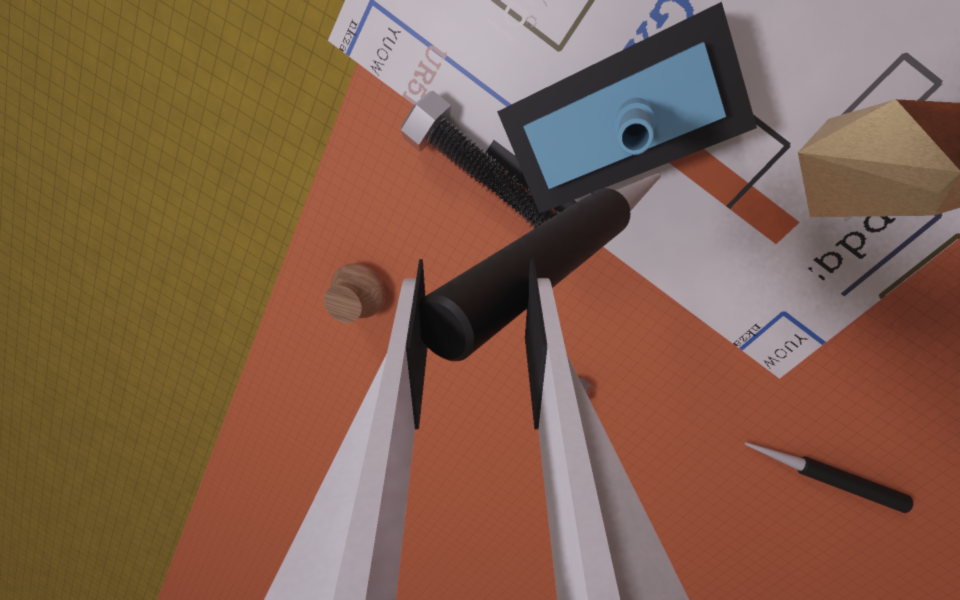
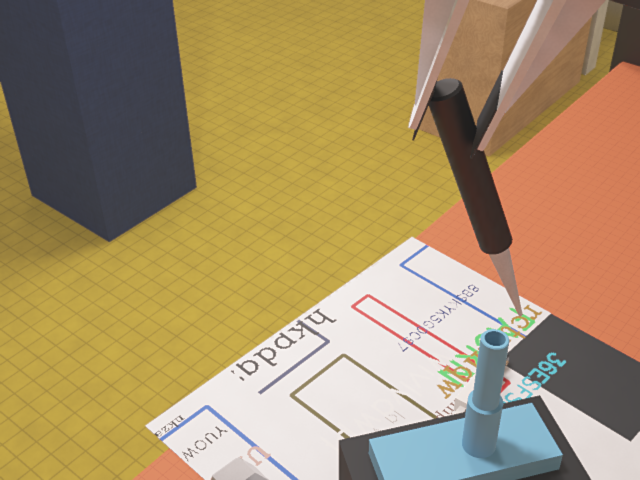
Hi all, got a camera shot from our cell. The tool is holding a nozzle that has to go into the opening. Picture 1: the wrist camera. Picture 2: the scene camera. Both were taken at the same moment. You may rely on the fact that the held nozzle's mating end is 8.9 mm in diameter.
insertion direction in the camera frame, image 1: [0.26, -0.41, 0.87]
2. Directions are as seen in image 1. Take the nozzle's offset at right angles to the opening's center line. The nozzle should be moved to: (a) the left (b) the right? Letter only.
a
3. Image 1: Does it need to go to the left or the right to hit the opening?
left
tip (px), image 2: (520, 314)
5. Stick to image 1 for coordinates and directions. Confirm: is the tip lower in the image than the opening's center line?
yes
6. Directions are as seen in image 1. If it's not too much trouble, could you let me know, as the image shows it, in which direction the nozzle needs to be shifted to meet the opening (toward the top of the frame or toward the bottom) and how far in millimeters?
Toward the top of the frame, 8.7 mm
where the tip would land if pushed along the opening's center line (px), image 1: (655, 162)
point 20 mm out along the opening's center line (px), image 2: (500, 305)
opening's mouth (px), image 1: (635, 136)
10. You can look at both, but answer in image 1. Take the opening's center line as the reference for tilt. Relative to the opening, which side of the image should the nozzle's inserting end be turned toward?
Left
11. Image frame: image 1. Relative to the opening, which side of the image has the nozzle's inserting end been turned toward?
Right
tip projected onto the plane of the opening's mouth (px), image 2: (513, 355)
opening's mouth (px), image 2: (495, 338)
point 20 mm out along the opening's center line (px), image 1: (635, 145)
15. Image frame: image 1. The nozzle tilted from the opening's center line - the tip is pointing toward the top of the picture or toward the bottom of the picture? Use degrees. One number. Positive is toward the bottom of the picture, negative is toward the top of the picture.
-4
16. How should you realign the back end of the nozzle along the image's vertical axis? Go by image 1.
Tilt it up
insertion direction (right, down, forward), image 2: [0.02, 0.78, 0.62]
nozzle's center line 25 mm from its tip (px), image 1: (629, 196)
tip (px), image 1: (658, 176)
